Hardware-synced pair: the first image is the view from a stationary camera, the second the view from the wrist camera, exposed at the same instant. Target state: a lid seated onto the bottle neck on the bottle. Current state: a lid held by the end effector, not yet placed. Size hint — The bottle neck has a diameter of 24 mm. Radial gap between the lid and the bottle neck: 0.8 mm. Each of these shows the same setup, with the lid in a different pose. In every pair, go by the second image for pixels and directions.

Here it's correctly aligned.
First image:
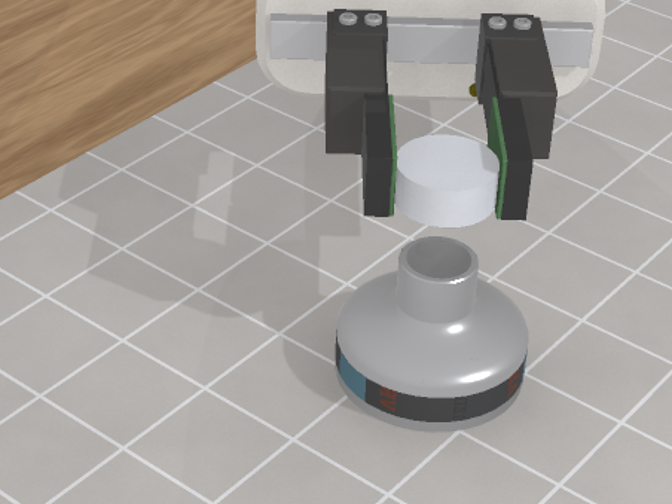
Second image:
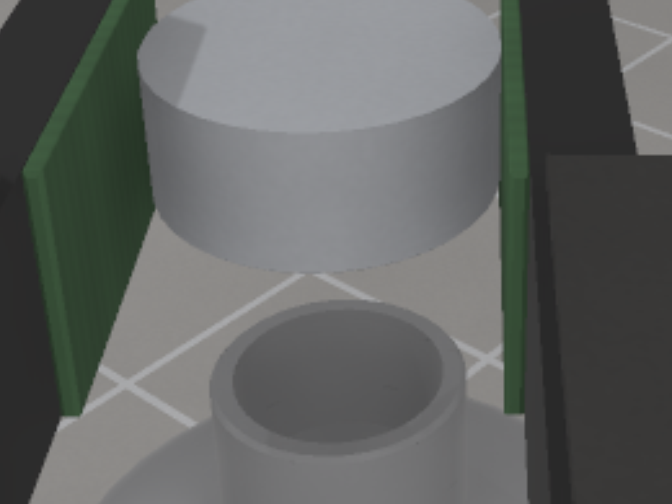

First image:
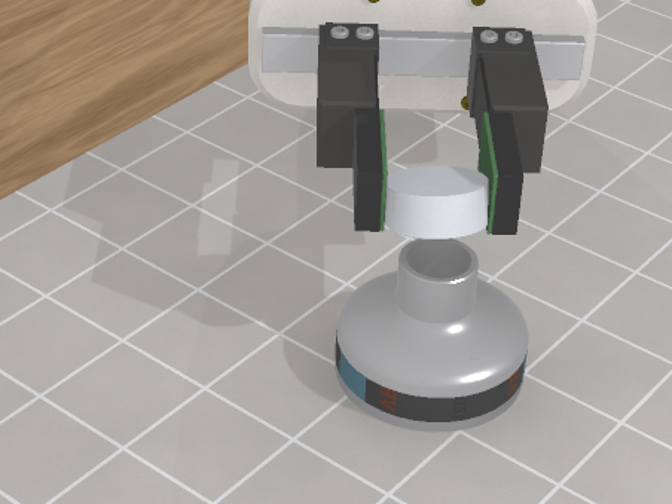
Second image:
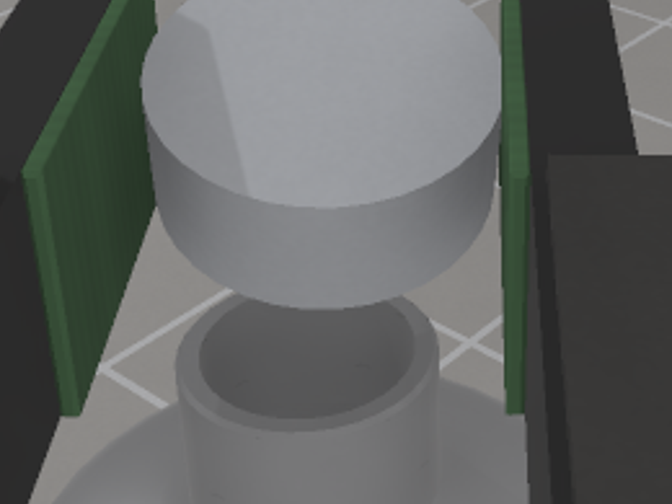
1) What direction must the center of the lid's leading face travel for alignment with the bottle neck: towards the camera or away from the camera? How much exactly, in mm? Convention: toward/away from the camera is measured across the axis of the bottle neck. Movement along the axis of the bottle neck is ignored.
4 mm towards
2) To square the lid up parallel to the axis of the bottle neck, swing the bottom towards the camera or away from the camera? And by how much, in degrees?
16 deg towards
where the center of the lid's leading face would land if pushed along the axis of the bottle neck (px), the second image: x=334, y=320
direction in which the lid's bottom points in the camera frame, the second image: [-0.08, 0.72, 0.69]
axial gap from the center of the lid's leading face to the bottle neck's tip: 16 mm

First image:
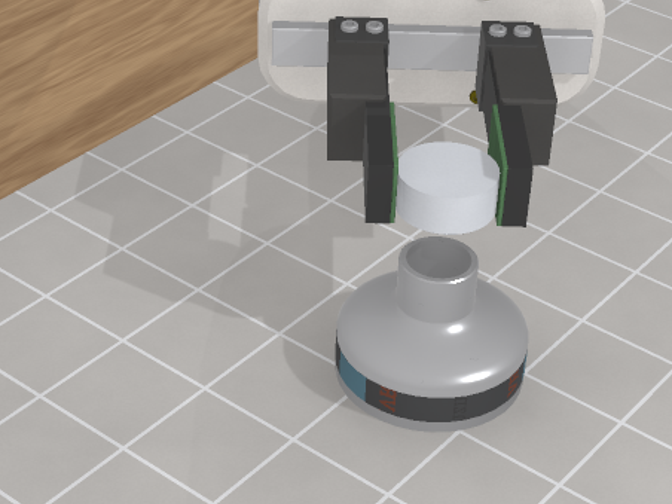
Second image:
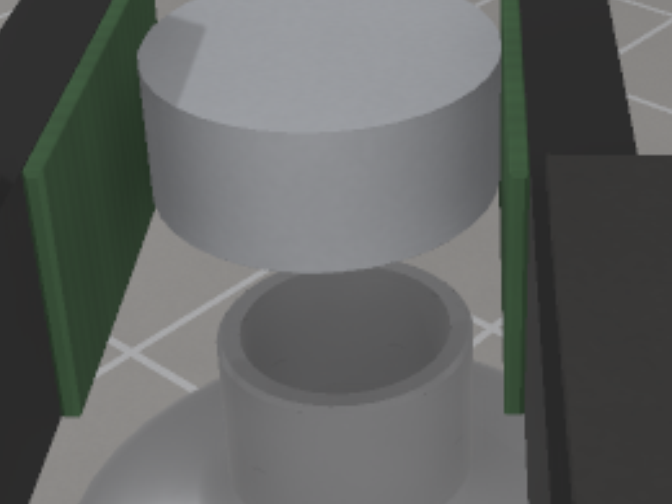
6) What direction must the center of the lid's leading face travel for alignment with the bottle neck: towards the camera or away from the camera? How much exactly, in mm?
2 mm away
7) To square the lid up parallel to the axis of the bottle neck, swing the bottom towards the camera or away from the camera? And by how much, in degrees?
0 deg
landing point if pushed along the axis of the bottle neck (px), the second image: x=337, y=339
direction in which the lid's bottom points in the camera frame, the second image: [-0.02, 0.88, 0.47]
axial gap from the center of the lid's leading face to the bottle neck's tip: 18 mm

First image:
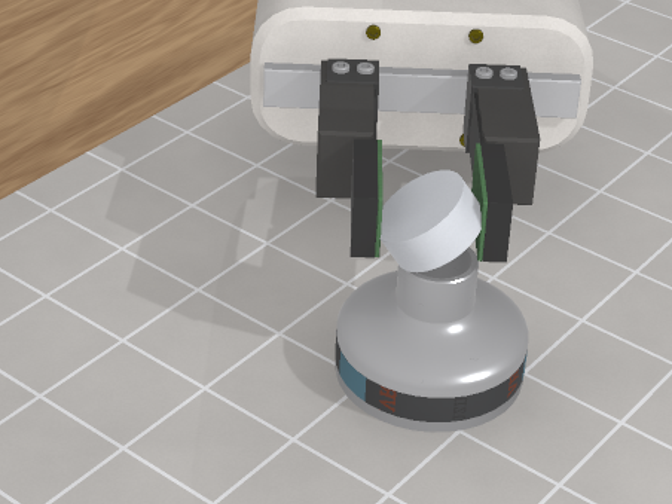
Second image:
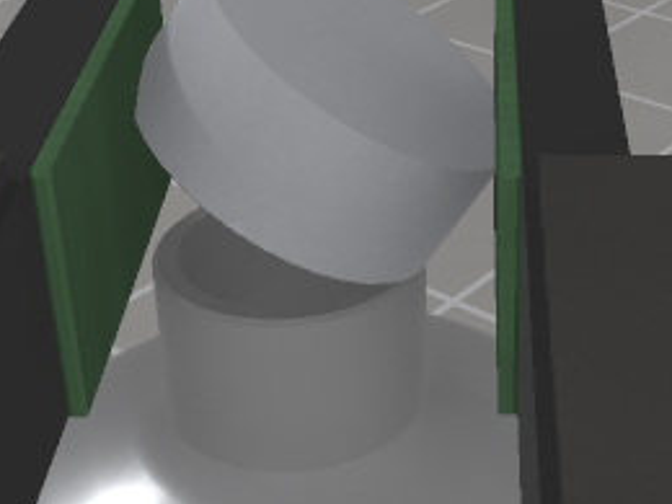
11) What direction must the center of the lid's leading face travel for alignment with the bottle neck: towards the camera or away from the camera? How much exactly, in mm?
0 mm
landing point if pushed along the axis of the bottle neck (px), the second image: x=291, y=244
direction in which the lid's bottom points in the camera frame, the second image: [-0.57, 0.75, 0.33]
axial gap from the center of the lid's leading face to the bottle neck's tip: 8 mm

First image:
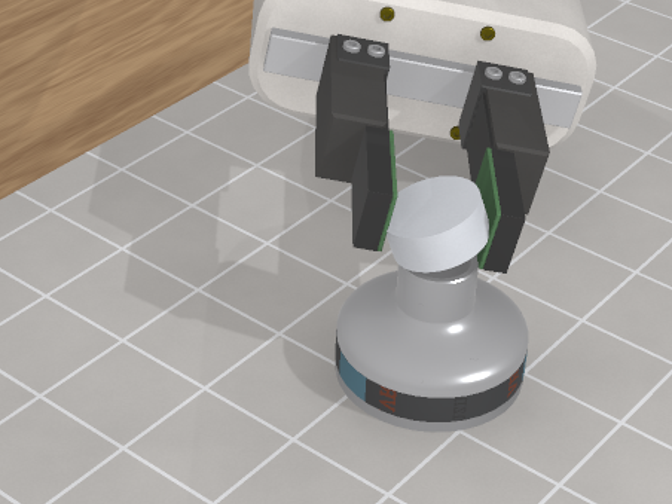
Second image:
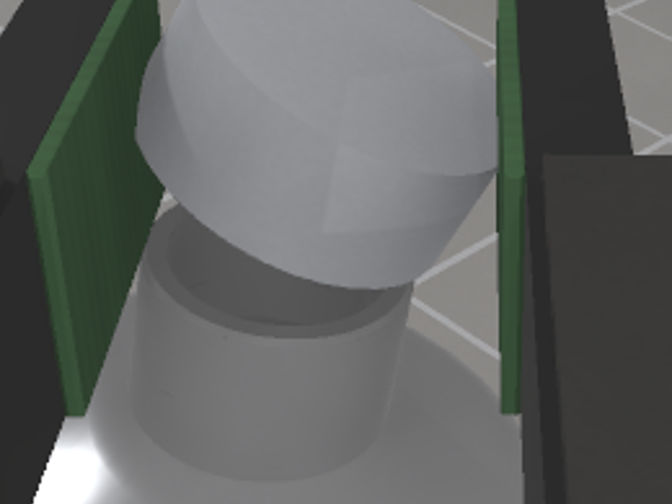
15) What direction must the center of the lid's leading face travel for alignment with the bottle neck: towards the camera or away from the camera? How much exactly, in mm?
2 mm towards
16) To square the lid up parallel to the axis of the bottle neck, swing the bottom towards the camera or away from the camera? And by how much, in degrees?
1 deg towards
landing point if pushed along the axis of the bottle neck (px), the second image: x=281, y=241
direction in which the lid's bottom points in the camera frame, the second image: [-0.51, 0.76, 0.41]
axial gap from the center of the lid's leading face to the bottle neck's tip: 8 mm
